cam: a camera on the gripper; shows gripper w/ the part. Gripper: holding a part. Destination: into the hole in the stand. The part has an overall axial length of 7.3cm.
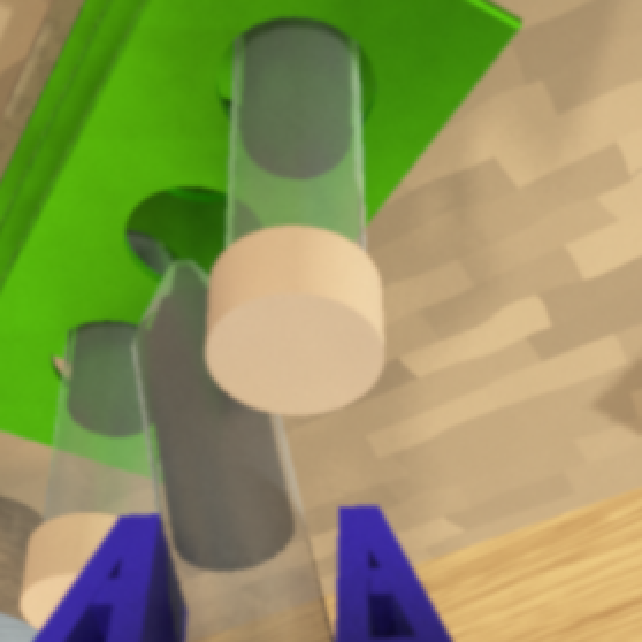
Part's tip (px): [183, 271]
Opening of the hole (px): [196, 242]
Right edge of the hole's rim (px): [267, 250]
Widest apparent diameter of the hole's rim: 144 px
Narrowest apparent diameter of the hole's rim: 106 px
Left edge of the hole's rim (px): [124, 234]
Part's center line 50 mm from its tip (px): [248, 607]
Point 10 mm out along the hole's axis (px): [193, 298]
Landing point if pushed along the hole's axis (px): [188, 196]
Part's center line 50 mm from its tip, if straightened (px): [158, 638]
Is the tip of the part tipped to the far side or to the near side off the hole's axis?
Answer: Far side
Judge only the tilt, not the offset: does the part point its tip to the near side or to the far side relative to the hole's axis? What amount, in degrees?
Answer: Far side, 6°
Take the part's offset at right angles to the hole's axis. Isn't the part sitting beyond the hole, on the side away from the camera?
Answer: No
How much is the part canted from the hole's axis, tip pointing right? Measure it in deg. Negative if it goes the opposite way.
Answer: -10
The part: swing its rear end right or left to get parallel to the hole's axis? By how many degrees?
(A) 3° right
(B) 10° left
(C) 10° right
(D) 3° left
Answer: B
